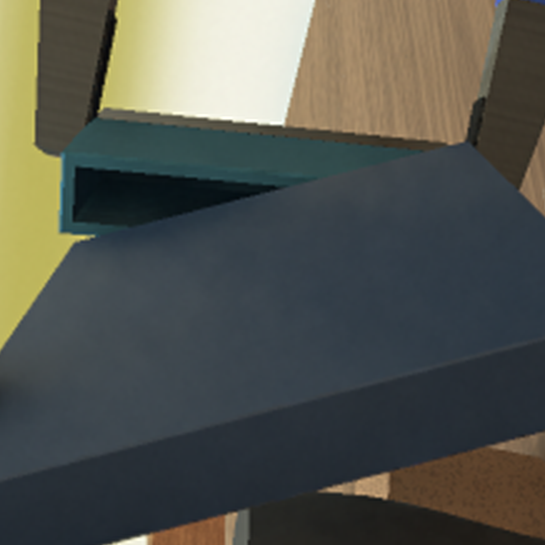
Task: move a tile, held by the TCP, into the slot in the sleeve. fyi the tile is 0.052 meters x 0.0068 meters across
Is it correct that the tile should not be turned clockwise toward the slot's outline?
No
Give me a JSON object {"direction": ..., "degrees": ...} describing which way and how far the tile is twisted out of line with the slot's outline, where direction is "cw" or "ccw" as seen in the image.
{"direction": "ccw", "degrees": 20}
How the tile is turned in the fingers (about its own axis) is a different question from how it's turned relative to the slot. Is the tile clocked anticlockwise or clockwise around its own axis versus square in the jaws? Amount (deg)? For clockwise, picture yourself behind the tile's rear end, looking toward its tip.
Anticlockwise, 14°
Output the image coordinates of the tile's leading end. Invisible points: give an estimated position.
(278, 216)
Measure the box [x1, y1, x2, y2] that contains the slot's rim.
[72, 166, 478, 258]
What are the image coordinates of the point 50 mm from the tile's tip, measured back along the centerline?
(279, 327)
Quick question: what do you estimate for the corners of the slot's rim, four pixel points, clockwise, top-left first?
(74, 166), (478, 205), (471, 258), (72, 221)
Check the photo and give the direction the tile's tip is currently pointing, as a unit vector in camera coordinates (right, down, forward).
[-0.08, -0.28, 0.96]
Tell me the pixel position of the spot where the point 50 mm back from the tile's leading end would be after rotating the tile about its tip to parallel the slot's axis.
(285, 327)
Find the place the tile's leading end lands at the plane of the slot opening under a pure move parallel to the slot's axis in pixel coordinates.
(278, 212)
